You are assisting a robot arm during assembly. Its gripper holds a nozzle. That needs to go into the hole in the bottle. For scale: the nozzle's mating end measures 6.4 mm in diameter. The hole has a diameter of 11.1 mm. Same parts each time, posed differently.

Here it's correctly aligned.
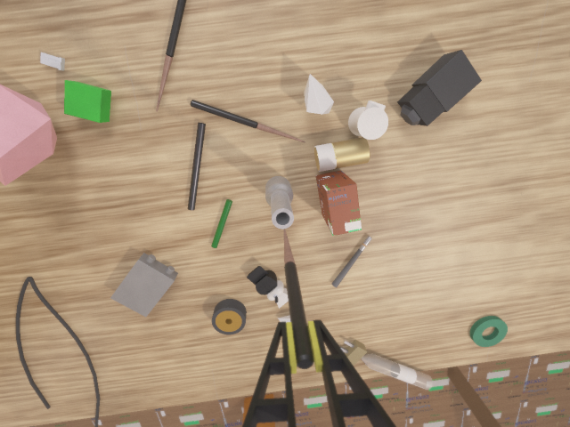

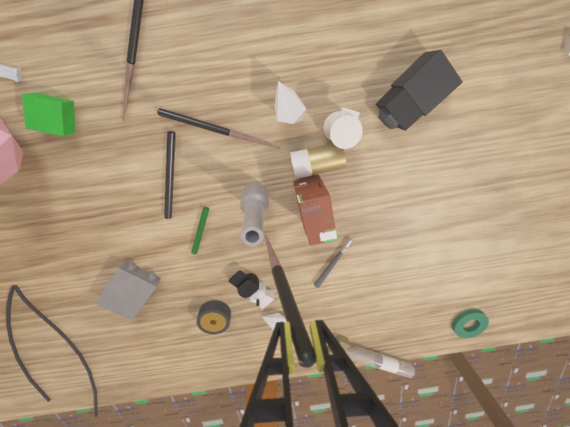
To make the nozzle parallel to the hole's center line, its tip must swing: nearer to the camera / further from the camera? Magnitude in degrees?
8° nearer
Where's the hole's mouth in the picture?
(252, 236)

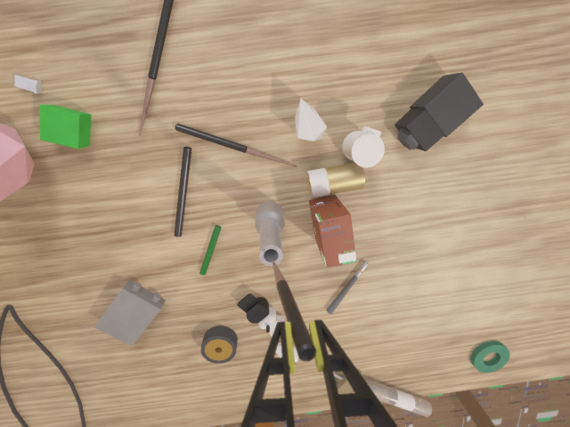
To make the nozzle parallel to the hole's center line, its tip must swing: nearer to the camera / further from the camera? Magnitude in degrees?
13° nearer
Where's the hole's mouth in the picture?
(271, 255)

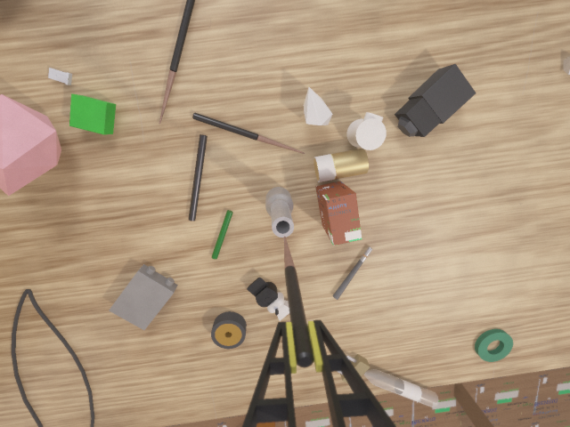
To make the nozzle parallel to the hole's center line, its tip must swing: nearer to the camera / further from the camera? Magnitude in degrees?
0°
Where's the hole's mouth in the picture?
(283, 227)

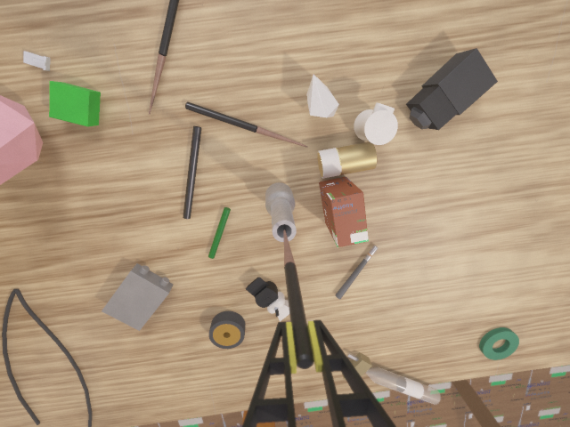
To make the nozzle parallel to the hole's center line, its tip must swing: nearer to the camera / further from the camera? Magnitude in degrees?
0°
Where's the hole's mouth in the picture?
(284, 231)

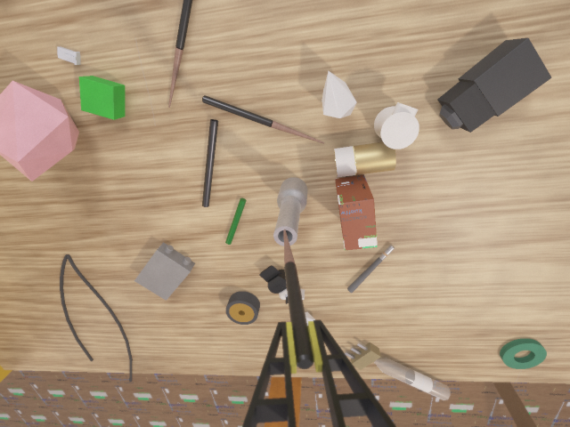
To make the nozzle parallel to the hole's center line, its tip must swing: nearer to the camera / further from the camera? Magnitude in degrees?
9° nearer
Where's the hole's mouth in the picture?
(285, 236)

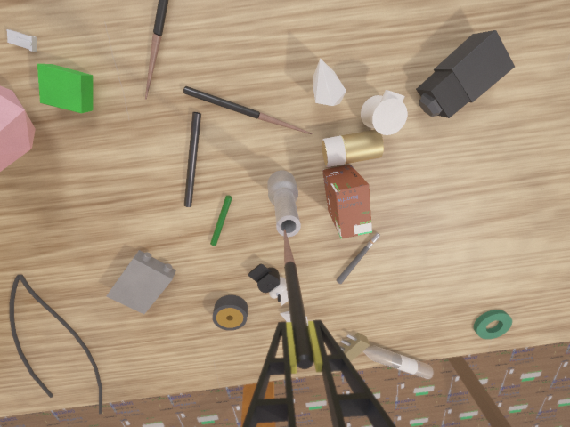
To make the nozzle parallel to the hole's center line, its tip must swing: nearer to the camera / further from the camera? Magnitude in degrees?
6° nearer
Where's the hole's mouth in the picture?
(288, 226)

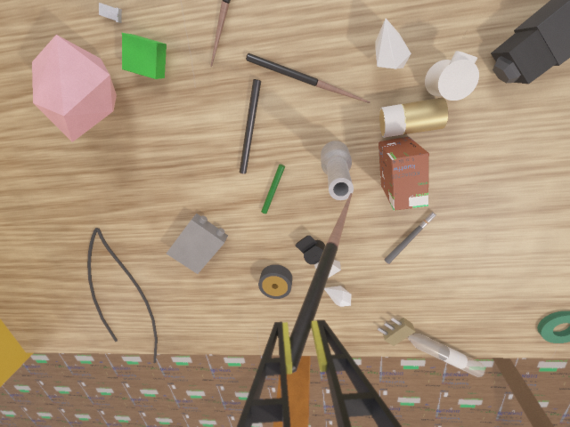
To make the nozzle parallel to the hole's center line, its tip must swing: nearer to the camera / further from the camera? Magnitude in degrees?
7° further
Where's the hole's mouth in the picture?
(341, 189)
